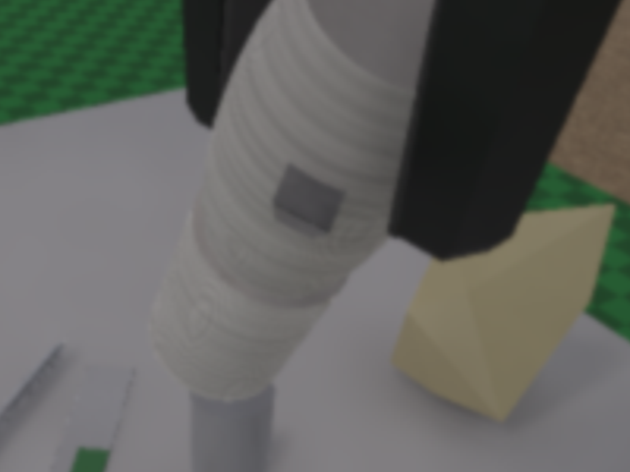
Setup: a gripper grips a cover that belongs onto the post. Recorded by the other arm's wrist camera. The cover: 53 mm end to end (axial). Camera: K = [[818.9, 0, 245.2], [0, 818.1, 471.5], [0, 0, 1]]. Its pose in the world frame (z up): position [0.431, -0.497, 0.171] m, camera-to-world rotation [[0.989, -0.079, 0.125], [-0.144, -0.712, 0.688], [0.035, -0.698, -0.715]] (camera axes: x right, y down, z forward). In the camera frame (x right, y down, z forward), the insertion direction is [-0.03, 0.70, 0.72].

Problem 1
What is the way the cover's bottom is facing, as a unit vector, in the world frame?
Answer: [-0.22, 0.40, -0.89]

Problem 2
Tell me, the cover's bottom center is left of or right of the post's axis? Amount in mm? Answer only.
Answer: 2.3 mm left

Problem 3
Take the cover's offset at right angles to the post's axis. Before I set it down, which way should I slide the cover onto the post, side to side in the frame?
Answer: Right

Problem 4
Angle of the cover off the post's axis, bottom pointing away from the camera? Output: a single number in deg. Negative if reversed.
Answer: 22

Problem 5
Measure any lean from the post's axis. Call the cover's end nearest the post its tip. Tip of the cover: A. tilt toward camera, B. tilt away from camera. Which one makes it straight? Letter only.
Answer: A

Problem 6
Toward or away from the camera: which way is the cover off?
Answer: Toward the camera

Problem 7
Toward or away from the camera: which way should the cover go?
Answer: Away from the camera

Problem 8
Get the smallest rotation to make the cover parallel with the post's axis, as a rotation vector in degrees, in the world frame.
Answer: [-24, -13, 0]

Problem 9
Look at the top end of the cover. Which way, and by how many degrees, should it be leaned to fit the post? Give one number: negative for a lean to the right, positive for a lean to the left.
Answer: +16°

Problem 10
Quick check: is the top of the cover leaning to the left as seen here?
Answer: No.

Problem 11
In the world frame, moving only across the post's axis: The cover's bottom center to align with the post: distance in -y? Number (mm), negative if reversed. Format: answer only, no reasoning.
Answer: -0.9

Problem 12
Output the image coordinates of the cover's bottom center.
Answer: [217, 337]

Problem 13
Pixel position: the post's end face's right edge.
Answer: [275, 390]

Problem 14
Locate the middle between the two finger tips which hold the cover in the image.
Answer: [323, 178]

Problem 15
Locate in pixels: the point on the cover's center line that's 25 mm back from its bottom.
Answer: [279, 226]

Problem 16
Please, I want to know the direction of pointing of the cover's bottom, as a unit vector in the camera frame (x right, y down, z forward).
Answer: [-0.31, 0.35, 0.88]

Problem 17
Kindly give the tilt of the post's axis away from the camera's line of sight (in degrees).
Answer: 50

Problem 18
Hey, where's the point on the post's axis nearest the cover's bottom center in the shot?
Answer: [234, 332]

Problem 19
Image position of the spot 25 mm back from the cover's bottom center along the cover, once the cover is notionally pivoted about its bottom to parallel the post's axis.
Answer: [219, 163]

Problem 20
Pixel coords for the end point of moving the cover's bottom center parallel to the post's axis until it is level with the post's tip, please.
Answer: [216, 394]
